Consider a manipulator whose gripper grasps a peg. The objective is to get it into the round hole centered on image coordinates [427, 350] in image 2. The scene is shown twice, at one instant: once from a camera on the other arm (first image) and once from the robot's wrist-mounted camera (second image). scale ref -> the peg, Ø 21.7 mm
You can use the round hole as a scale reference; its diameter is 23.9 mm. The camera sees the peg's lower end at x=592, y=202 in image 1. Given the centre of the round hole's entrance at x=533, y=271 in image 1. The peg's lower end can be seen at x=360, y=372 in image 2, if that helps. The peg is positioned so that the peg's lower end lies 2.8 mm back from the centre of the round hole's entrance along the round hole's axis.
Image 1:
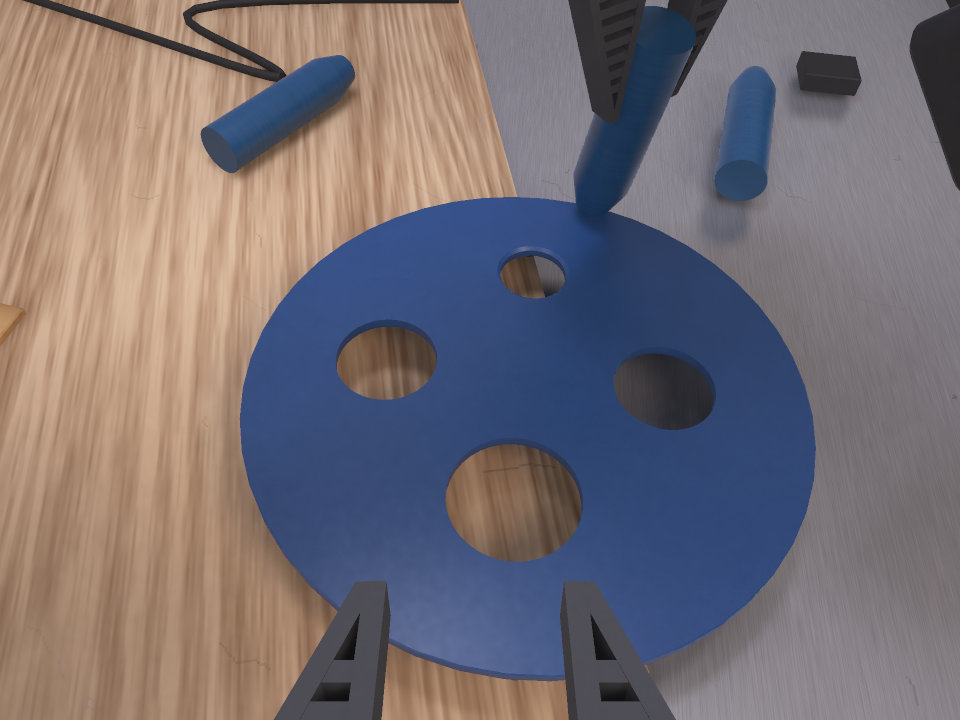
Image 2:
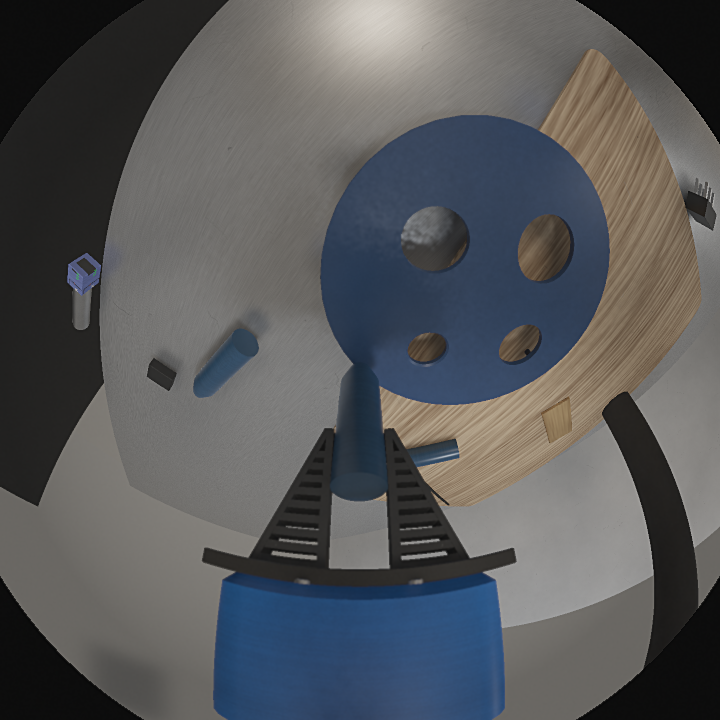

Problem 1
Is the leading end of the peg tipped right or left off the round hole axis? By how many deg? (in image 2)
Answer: left, 2 deg
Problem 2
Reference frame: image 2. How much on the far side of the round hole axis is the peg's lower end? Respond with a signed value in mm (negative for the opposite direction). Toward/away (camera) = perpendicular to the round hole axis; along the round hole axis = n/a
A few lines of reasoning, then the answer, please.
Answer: Image 2: leading end at x=360, y=372, round hole at x=427, y=350
Image 1: leading end at x=592, y=202, round hole at x=533, y=271
Let g be the gap along the axis, d the offset away from image 2's camera, and s the offset to the right in image 2
s ≈ -41.9 mm
In image 2 it looks 0.2 mm out along the axis: 0.65 g + 0.74 d + 0.16 s = 0.2
In image 1 it looks 19.4 mm across the axis (right is positive): -0.81 d - 0.59 s = 19.4
Solving: g = 3.1 mm, d = 6.6 mm
Answer: +6.6
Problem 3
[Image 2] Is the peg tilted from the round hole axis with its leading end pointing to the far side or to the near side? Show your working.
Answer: If it were straight, the peg would be seen about 43° from end-on
It's seen about 33° from end-on
Its rear end leans 43 - 33 = 10° to the near side, so its leading end points to the far side
Answer: far side
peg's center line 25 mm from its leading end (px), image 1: x=610, y=157
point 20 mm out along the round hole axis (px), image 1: x=538, y=231
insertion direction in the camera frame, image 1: [-0.03, 0.60, 0.80]
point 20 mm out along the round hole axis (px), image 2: x=434, y=373
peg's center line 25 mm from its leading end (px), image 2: x=359, y=398
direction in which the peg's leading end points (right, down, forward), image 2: [0.01, -0.51, 0.86]
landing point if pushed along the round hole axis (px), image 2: x=360, y=368
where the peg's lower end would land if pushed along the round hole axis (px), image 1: x=591, y=208
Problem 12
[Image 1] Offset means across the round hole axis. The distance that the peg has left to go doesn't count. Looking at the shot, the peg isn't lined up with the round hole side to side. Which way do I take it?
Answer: Left
